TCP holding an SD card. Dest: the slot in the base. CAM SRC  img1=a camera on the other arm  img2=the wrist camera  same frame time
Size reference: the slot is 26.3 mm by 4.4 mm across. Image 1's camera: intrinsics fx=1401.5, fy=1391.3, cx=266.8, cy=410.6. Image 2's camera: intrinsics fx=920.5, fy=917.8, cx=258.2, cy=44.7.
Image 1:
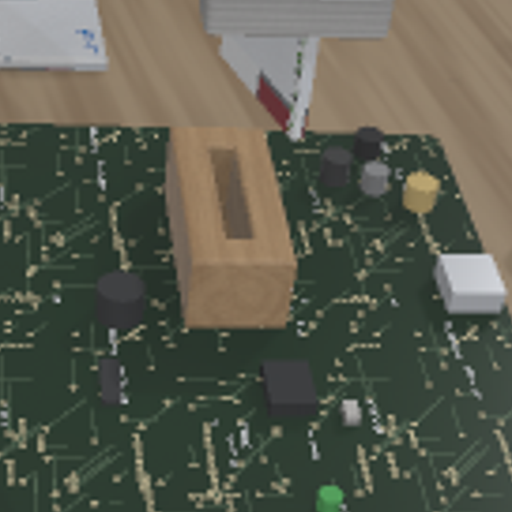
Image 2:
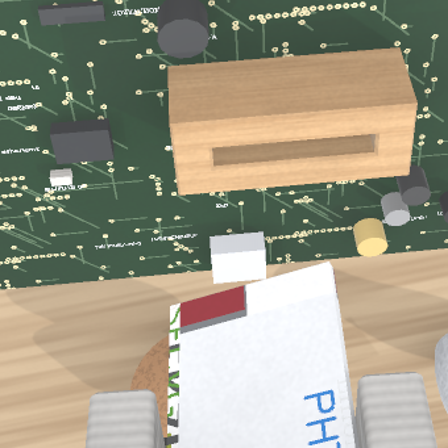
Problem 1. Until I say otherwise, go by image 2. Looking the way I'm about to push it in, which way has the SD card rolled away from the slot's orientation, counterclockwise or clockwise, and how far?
Counterclockwise, 19°.

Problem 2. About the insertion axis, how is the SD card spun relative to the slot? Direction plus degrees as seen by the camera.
CCW 19°

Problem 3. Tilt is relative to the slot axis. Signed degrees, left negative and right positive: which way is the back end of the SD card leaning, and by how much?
-2°

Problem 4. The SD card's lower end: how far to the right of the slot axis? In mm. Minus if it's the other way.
-9.2

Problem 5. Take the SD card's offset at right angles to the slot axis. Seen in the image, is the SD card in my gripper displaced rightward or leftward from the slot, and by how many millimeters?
Leftward, 9.2 mm

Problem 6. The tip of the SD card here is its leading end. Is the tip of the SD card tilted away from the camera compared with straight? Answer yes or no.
yes
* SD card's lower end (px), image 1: x=260, y=95
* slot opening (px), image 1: x=230, y=190
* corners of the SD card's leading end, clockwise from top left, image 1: x=220, y=55, x=232, y=53, x=304, y=138, x=291, y=141
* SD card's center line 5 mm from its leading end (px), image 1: x=264, y=67
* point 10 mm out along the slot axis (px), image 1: x=237, y=139
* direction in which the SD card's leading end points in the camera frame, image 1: [-0.11, 0.69, 0.72]
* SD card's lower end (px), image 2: x=251, y=287
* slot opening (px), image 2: x=294, y=152
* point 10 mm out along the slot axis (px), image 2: x=302, y=200
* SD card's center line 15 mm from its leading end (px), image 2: x=256, y=384
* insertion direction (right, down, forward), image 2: [-0.09, -0.65, 0.76]
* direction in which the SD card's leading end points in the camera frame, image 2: [-0.05, -0.63, 0.77]
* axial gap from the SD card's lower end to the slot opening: 24.0 mm
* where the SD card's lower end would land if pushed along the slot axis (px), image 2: x=238, y=161
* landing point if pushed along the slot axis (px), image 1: x=243, y=222

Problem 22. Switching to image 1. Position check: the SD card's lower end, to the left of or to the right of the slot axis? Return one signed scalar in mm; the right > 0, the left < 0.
2.8

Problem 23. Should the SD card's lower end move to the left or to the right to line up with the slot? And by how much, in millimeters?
2.8 mm left
